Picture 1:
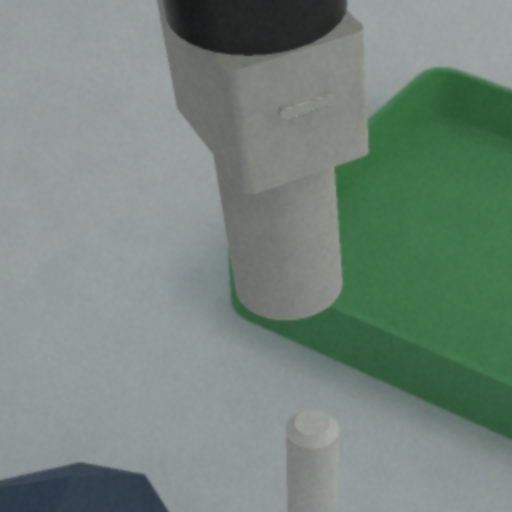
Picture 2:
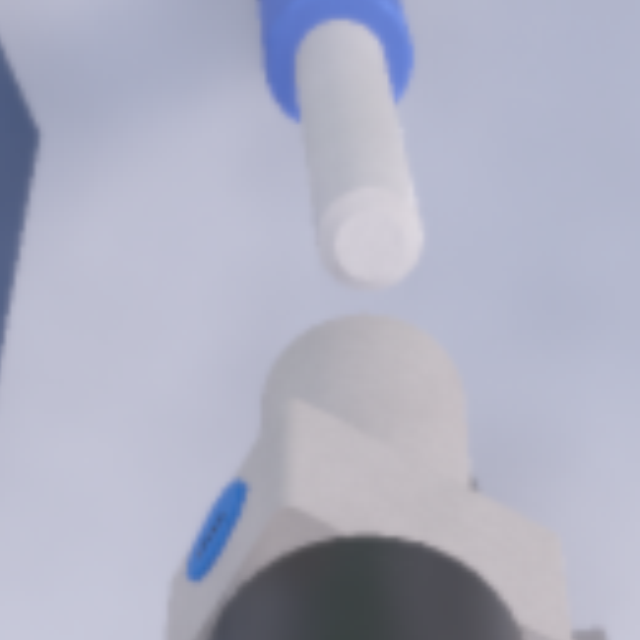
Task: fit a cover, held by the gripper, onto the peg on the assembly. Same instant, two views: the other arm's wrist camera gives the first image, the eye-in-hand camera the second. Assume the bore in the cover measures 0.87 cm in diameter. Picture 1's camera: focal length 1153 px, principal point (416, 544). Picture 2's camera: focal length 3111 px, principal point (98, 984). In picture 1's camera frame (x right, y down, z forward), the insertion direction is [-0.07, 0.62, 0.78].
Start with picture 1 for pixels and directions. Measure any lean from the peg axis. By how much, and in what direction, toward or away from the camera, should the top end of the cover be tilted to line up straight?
2° away from the camera
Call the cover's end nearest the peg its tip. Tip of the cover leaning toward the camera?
No
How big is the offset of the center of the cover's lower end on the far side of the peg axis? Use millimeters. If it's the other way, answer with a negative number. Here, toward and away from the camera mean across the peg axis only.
-1.2
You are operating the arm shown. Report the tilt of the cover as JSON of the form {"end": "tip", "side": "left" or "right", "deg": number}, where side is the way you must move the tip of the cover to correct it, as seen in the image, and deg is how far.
{"end": "tip", "side": "left", "deg": 4}
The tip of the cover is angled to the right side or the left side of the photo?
It is angled to the right side.
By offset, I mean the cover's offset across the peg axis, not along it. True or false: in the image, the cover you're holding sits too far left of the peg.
True
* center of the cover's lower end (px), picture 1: (289, 285)
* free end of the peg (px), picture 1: (312, 422)
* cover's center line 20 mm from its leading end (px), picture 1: (274, 155)
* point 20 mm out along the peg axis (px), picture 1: (312, 321)
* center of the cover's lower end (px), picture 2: (362, 407)
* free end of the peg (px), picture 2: (370, 245)
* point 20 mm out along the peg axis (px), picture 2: (385, 333)
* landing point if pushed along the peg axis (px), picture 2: (344, 280)
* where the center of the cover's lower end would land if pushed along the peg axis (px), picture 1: (291, 428)
